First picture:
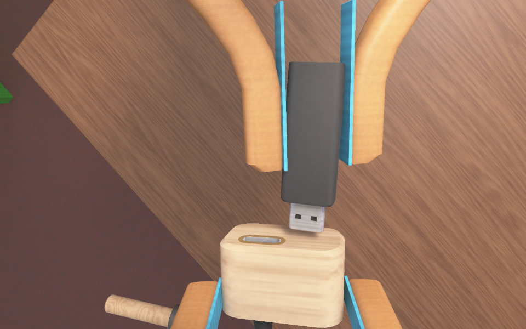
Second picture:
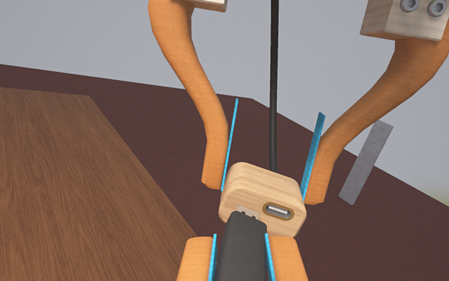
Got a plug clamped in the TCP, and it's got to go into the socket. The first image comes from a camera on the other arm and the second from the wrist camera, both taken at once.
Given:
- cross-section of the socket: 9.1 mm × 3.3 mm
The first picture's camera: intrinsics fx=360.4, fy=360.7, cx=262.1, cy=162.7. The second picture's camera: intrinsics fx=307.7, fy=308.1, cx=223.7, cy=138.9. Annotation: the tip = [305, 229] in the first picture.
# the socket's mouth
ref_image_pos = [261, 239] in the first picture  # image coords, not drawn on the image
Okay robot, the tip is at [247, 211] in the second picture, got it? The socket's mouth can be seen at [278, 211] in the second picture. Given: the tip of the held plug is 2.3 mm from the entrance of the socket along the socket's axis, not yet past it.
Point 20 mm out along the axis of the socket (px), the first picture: [260, 155]
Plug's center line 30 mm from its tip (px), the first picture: [315, 100]
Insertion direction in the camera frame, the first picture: [0.01, 0.99, 0.15]
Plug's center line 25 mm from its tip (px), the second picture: [241, 266]
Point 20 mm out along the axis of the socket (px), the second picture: [284, 253]
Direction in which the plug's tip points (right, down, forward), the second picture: [0.14, -0.36, 0.92]
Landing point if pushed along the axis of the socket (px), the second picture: [247, 207]
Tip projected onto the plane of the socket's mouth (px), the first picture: [305, 238]

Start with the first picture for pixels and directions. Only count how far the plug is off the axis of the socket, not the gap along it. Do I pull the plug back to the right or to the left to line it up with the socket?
left

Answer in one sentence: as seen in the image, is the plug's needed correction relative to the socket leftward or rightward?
Its needed correction is leftward.

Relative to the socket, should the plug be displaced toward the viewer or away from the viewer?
Toward the viewer

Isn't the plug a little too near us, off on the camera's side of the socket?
No

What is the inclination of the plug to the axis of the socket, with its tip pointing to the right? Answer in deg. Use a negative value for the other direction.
-4

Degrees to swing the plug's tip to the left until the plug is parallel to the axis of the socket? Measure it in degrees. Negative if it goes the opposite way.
-4

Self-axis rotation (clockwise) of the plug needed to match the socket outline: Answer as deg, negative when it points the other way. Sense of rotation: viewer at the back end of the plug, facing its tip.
-4

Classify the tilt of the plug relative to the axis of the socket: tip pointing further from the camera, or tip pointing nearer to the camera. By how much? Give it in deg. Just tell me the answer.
Further, 1°

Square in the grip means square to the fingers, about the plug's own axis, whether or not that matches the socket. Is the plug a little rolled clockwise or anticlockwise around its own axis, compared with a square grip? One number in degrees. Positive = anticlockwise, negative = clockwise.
-25
